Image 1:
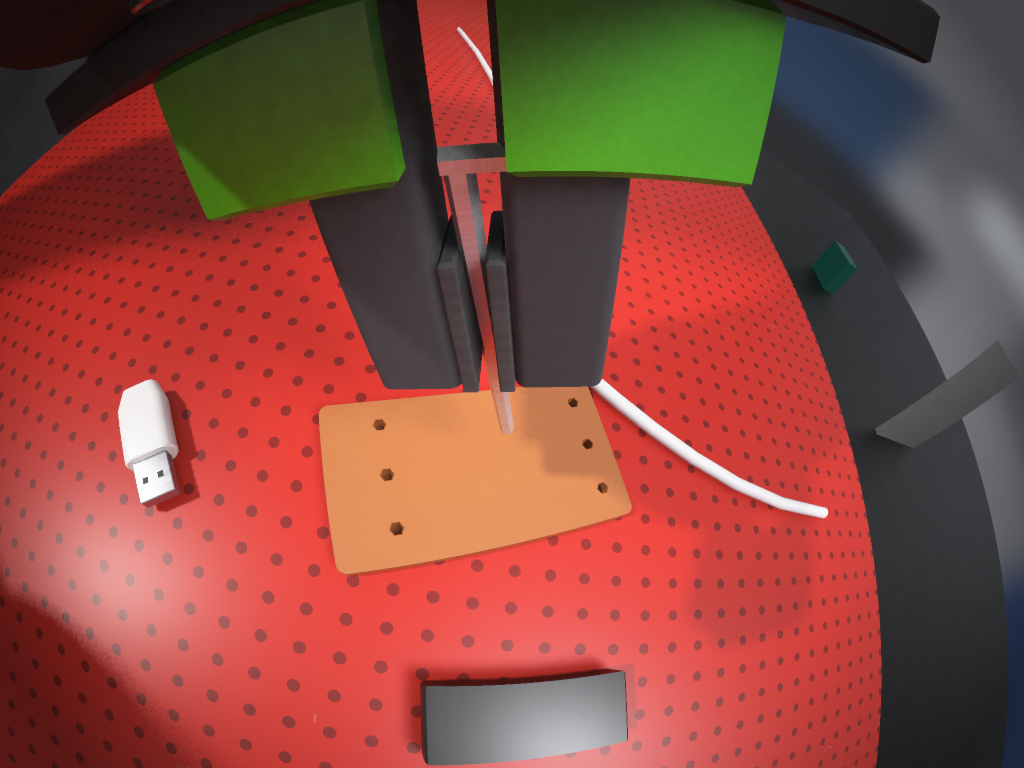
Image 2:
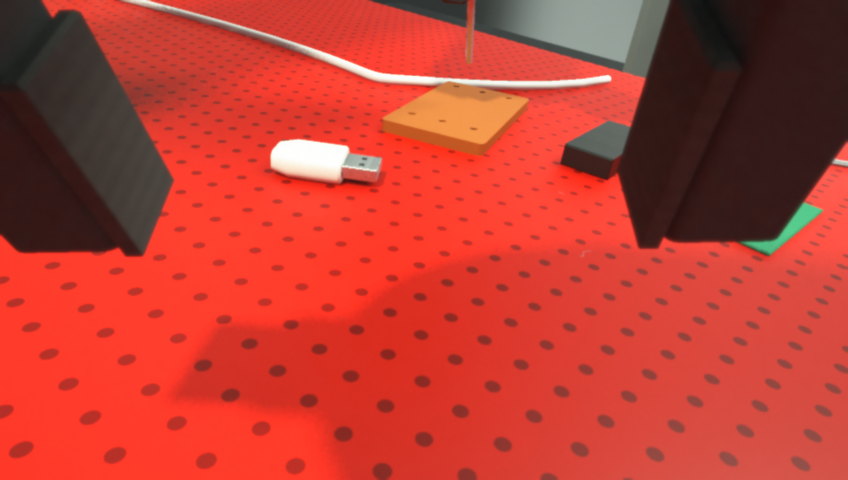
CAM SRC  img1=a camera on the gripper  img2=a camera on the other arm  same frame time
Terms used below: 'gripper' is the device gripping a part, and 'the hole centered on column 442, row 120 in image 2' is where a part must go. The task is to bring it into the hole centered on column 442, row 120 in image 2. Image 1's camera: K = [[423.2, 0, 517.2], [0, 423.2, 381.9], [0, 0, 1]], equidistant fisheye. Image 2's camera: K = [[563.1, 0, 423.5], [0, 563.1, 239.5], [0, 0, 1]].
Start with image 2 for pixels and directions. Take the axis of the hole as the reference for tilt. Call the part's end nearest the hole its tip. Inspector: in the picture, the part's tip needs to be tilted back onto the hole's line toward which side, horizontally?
Left
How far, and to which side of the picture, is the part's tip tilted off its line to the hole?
6° to the right
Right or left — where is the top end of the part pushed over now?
It is pushed over to the left.
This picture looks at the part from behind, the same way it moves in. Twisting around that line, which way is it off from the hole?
Clockwise.
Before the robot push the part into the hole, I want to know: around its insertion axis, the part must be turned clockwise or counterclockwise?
Counterclockwise
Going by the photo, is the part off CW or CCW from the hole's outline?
It's off 16° CW.
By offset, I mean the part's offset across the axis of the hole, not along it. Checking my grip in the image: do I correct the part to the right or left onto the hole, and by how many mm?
Left, 8 mm
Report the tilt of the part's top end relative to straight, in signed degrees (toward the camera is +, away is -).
+19°
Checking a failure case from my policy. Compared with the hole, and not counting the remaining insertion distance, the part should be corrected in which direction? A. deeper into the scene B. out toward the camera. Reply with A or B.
B
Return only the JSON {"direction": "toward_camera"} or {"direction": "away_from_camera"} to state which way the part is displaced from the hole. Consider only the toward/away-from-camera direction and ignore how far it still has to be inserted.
{"direction": "away_from_camera"}
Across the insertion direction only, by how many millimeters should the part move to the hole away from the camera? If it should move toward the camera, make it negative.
-27 mm
